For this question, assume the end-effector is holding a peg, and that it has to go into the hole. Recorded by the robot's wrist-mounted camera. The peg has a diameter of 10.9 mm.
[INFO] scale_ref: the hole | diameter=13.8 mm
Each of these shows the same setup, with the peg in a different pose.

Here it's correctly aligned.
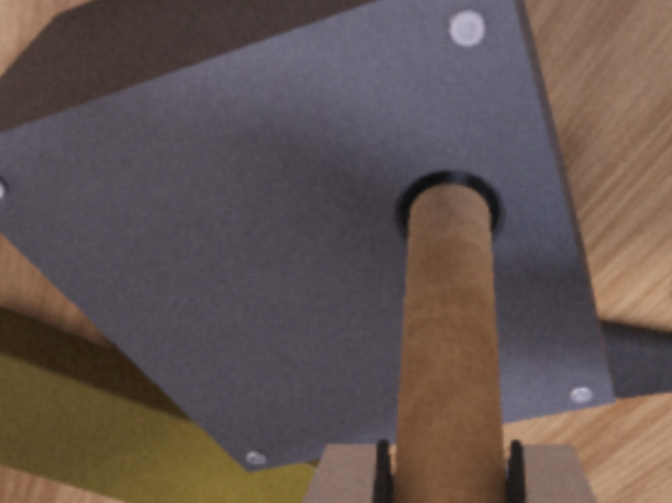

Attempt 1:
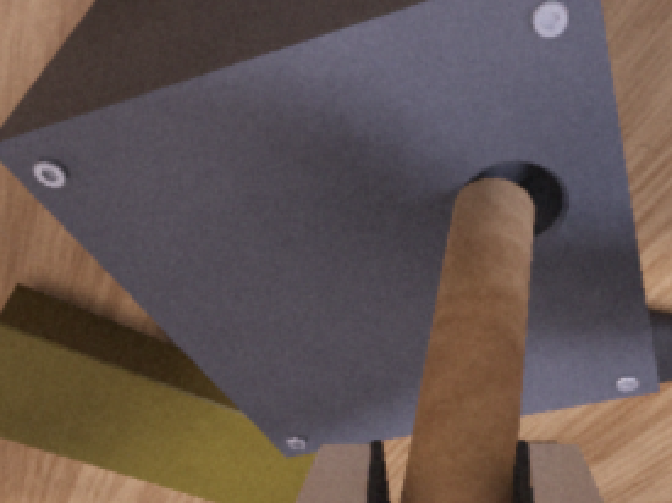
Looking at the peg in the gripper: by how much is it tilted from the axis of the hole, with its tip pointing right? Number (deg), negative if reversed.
7
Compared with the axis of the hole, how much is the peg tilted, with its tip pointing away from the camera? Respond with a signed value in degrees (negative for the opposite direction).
1
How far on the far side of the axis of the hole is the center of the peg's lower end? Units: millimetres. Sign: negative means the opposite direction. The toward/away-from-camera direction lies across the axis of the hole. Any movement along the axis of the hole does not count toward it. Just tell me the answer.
-0.3
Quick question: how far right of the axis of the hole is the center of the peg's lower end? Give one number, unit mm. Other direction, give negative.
-2.6
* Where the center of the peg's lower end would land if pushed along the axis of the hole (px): [493, 207]
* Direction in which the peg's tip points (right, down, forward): [0.12, -0.75, 0.65]

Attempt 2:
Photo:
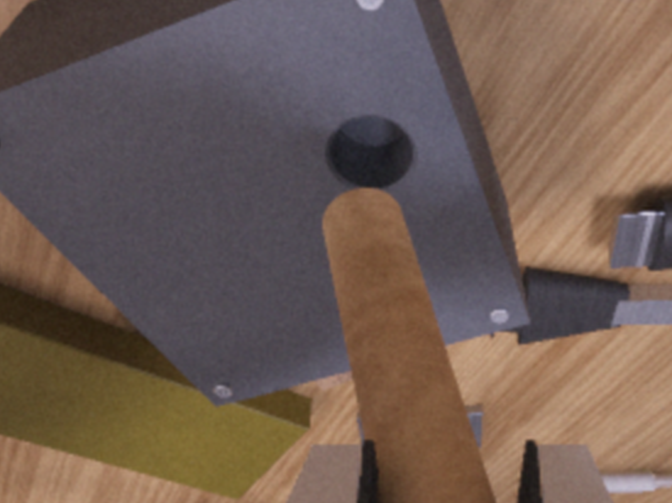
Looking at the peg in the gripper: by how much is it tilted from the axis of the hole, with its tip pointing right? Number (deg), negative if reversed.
-10
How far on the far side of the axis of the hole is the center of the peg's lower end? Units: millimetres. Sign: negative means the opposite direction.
-6.1
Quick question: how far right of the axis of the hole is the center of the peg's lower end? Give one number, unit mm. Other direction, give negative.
-1.0
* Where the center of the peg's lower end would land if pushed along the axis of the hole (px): [366, 123]
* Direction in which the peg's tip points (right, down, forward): [-0.24, -0.72, 0.65]

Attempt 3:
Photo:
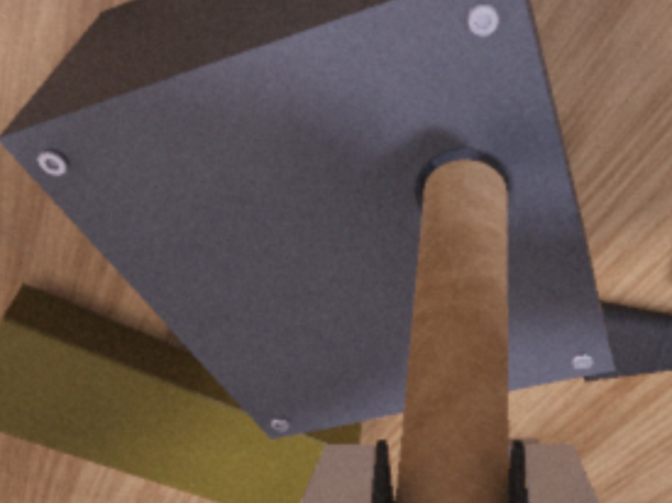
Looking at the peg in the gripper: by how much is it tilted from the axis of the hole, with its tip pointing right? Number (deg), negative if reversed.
3
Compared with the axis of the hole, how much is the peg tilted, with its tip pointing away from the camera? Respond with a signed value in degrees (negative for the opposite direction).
-6
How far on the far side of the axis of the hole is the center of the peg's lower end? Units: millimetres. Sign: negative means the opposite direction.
-8.0
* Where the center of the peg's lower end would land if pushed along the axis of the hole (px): [464, 145]
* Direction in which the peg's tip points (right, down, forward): [0.04, -0.80, 0.60]

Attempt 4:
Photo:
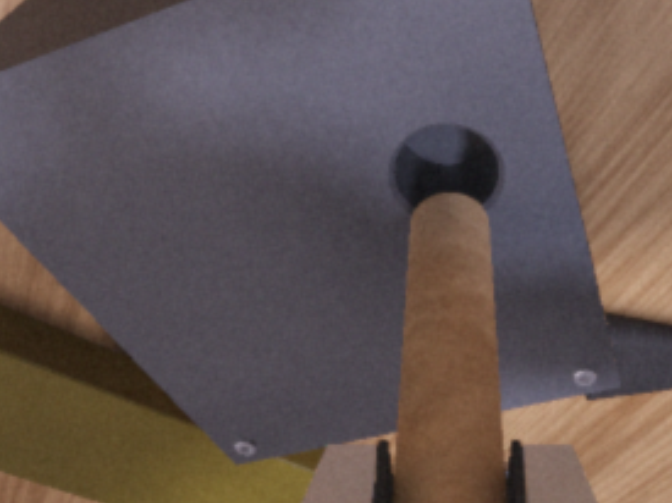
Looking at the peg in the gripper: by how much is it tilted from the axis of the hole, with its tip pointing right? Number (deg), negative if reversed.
0
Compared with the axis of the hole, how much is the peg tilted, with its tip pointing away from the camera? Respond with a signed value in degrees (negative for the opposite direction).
0
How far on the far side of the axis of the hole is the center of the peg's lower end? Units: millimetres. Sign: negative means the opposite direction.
7.8
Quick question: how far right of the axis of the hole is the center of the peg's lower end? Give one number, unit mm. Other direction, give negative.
0.5
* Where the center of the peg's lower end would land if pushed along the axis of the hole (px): [449, 225]
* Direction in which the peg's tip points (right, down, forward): [0.00, -0.71, 0.70]
